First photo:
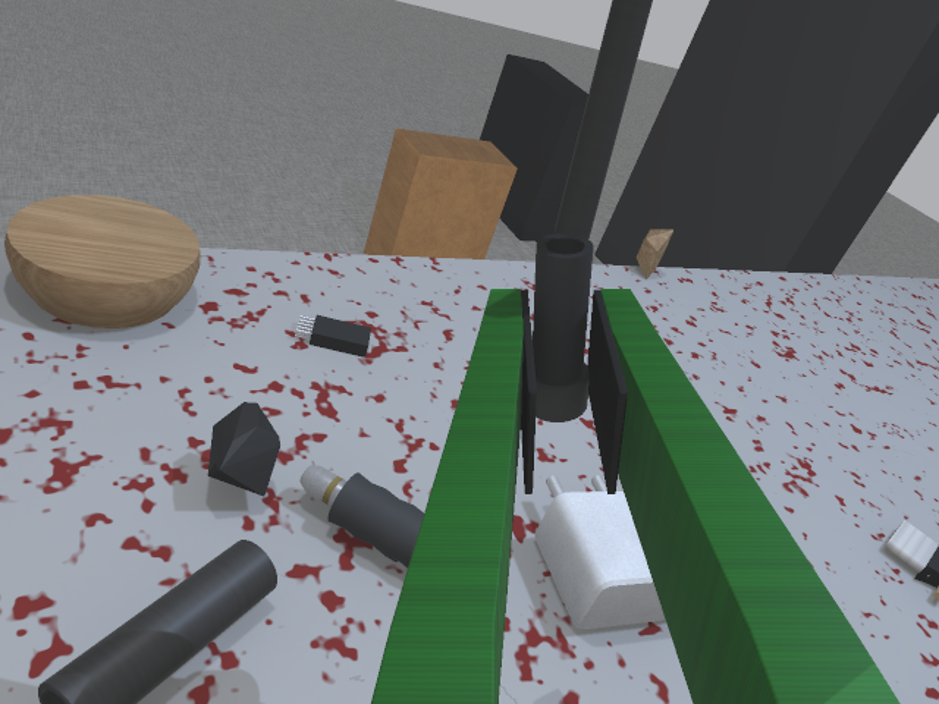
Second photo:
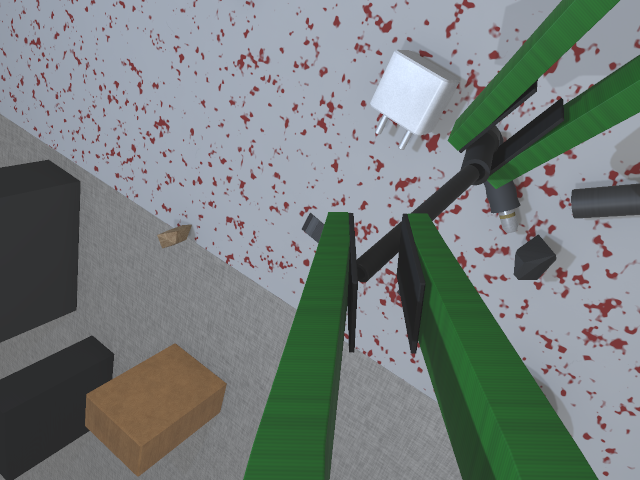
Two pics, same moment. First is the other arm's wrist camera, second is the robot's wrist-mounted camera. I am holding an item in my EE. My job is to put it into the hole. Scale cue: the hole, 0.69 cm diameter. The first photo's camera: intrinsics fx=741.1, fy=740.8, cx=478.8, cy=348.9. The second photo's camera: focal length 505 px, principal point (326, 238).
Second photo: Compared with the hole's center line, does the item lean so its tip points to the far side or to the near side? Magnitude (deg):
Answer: 5° to the near side
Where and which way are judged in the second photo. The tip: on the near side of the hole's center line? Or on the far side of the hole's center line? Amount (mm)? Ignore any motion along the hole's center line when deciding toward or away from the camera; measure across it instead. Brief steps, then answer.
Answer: The second photo: tip at (470, 173), hole at (474, 172)
The first photo: tip at (571, 234), hole at (564, 245)
Let g be the gap along the axis, d the offset away from the second photo's camera, and s the offset to the right in the second photo
s ≈ -1.3 mm
In the second photo it looks 0.6 mm out along the axis: 0.42 g + 0.91 d + 0.01 s = 0.6
In the first photo it looks 2.0 mm out along the axis: 0.9 g + 0.32 d - 0.29 s = 2.0
Solving: g = 1.9 mm, d = -0.2 mm
Final answer: 0.2 mm to the near side
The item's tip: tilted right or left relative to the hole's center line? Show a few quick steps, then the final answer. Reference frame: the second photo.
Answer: Tip at (470, 173)
50 mm back along its center line: (396, 239)
If it were straight, that would be at (452, 247)
The difference has a component of 57.2 px left
At about 3.46 px/mm, that's 57.2 / 3.46 = 16.5 mm
Its back end leans asin(16.5 / 50) = 19° that way, so its tip points right
Final answer: right
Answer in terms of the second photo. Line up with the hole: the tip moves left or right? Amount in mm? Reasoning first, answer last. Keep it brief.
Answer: Tip at (470, 173), hole at (474, 172)
Gap along the axis ≈ 1.9 mm
Pushed straight in, it lands at (471, 171)
Its miss has a component of 3.7 px left
Scale that way ≈ 2.82 px/mm
Offset = 3.7 / 2.82 = 1.3 mm
Final answer: 1.3 mm right
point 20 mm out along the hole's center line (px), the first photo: (571, 137)
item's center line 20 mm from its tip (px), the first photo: (600, 122)
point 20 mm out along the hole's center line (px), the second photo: (468, 197)
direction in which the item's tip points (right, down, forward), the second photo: [0.63, -0.48, 0.61]
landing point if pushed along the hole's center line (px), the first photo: (571, 243)
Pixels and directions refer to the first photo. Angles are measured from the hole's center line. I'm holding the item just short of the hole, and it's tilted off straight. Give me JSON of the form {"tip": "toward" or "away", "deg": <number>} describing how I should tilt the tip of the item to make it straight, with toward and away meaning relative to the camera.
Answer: {"tip": "away", "deg": 17}
